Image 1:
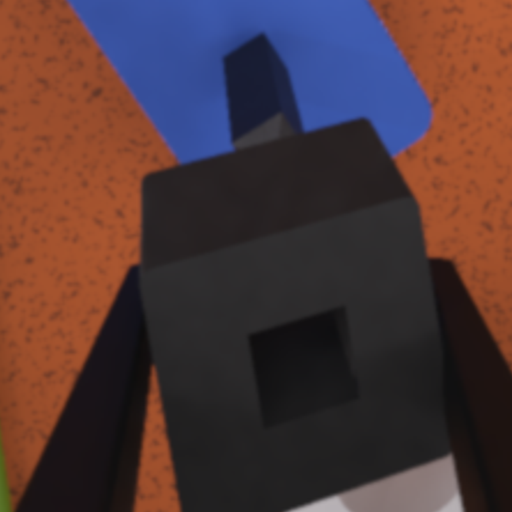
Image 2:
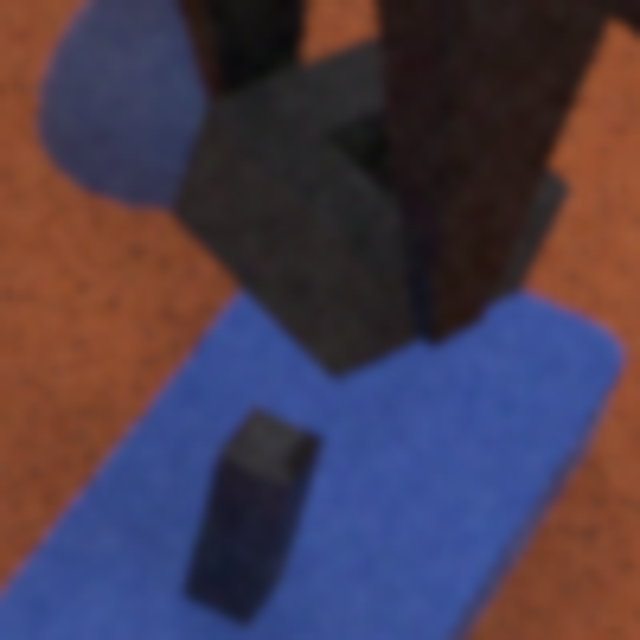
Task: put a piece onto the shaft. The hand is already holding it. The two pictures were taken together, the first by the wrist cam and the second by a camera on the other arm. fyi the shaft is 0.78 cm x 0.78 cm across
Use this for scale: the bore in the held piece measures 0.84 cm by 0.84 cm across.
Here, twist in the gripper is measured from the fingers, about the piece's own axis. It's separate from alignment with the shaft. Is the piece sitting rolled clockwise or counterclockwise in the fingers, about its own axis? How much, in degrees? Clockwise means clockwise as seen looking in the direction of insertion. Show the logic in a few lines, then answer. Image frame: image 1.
Across its leading end, its midline runs from (158, 288) to (387, 222)
Square in the fingers, that would run from (157, 272) to (388, 236)
So it's rolled about 8° counterclockwise
So: 8° counterclockwise

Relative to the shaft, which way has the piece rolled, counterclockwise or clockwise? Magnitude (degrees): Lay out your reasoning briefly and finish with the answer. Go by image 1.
Across its leading end, its midline runs from (158, 288) to (387, 222)
Matched to the shaft, that would run from (175, 328) to (372, 183)
So it's rolled about 22° clockwise
So: 22° clockwise

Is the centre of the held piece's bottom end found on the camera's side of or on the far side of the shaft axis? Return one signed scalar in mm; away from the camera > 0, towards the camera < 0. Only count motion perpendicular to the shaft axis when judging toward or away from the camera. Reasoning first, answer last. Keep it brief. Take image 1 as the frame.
Image 1: leading end at (276, 254), shaft at (273, 158)
Image 2: leading end at (343, 253), shaft at (275, 434)
Let g be the gap along the axis, d the offset away from image 1's camera, and s the offset to the right in image 1
s ≈ -1.5 mm
In image 1 it looks 8.3 mm out along the axis: 0.59 g + 0.81 d + 0.01 s = 8.3
In image 2 it looks 17.4 mm out along the axis: 0.7 g - 0.57 d - 0.43 s = 17.4
Solving: g = 20.3 mm, d = -4.5 mm
So: -4.5

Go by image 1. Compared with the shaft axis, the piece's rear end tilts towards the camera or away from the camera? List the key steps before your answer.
If it were straight, the piece would be seen about 42° from end-on
It's seen about 38° from end-on
Its rear end leans 42 - 38 = 4° towards the camera, so its leading end points away from the camera
So: towards
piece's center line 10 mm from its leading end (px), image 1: (297, 337)
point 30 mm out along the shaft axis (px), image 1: (314, 383)
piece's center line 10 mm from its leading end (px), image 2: (377, 172)
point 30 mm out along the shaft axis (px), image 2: (340, 202)
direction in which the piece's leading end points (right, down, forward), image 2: [-0.11, 0.58, 0.81]
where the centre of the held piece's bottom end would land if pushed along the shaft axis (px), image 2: (300, 405)
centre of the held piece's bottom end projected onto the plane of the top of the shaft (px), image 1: (256, 129)
